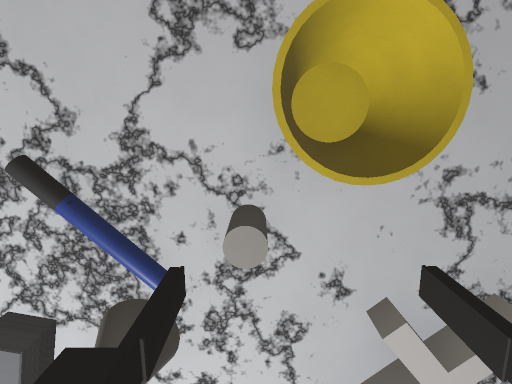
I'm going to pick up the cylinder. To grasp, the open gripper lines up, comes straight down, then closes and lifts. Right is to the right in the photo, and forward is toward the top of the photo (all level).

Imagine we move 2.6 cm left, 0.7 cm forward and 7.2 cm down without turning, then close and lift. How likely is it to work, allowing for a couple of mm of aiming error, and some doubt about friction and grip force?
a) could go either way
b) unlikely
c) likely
b

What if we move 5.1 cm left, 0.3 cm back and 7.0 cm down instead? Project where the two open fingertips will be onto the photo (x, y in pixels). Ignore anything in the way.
(128, 231) and (276, 230)

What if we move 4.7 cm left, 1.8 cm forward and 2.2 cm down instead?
(91, 221) and (293, 220)

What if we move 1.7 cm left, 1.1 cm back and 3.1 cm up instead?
(107, 364) and (413, 365)

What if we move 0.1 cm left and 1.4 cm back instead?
(184, 313) and (413, 313)
